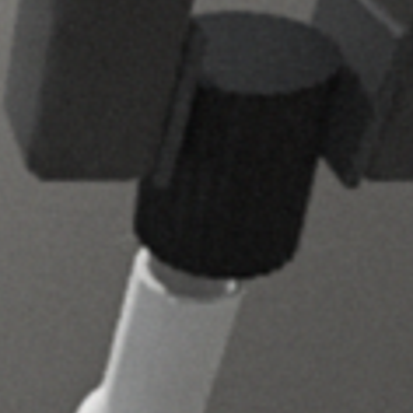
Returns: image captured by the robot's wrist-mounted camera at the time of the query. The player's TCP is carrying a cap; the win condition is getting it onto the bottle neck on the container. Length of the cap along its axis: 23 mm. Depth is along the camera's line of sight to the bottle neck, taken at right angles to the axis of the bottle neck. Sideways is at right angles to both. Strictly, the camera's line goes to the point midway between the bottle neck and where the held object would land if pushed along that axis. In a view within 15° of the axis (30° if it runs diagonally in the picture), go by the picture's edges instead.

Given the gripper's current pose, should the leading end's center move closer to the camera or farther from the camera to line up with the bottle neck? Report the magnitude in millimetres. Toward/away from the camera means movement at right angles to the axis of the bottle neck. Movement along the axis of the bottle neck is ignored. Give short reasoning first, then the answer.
Leading end at (214, 231), bottle neck at (190, 271)
Gap along the axis ≈ 4.7 mm
Pushed straight on, it lands at (204, 264)
Its miss has a component of 10.8 px farther from the camera
Scale that way ≈ 5.03 px/mm
Offset = 10.8 / 5.03 = 2.1 mm
Answer: 2.1 mm closer

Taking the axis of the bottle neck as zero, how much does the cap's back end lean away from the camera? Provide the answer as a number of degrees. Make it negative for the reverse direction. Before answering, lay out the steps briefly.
Leading end at (214, 231)
20 mm back along its center line: (240, 77)
If it were straight, that would be at (261, 75)
The difference has a component of 5.2 px closer to the camera
At about 4.38 px/mm, that's 5.2 / 4.38 = 1.2 mm
Its back end leans asin(1.2 / 20) = 3° that way, so its leading end points farther from the camera
Answer: -3
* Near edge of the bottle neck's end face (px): (181, 301)
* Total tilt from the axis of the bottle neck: 6°
